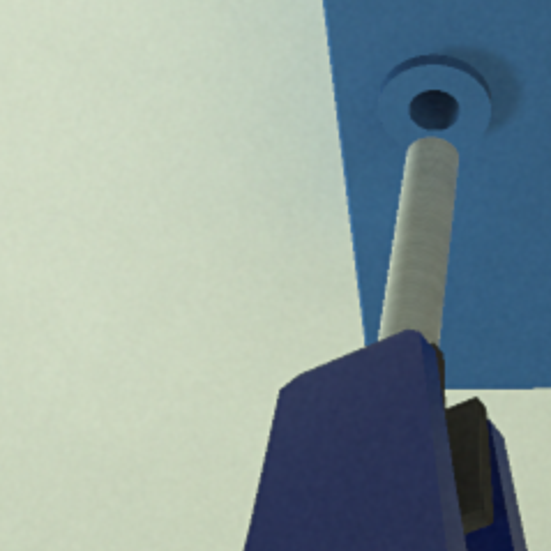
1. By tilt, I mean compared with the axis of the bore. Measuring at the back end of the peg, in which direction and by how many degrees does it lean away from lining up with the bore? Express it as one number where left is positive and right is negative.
+3°
